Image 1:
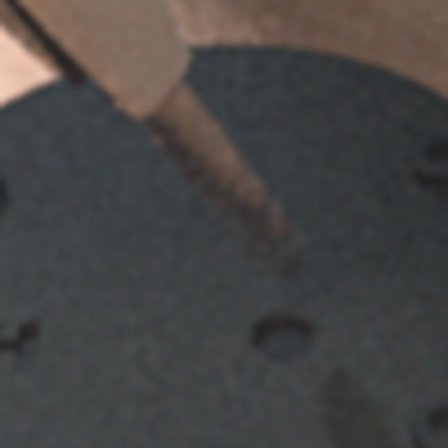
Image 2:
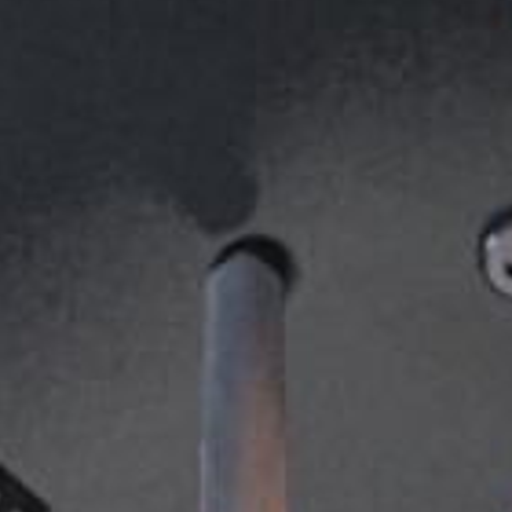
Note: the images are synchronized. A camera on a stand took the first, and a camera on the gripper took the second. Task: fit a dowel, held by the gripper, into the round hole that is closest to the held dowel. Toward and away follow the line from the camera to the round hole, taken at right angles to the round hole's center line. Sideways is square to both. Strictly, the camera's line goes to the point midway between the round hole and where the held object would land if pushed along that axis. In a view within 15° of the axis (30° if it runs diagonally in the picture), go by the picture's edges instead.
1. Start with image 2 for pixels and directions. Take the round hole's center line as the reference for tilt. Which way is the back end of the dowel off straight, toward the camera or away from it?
Away from the camera, by 15°.
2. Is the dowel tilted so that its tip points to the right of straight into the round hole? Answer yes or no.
yes
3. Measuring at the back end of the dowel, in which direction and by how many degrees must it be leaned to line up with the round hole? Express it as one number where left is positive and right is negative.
-14°
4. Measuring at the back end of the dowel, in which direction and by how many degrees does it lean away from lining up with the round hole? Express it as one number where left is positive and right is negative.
+14°
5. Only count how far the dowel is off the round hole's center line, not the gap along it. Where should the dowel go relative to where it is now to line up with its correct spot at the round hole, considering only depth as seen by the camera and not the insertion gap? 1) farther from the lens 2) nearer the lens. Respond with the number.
1
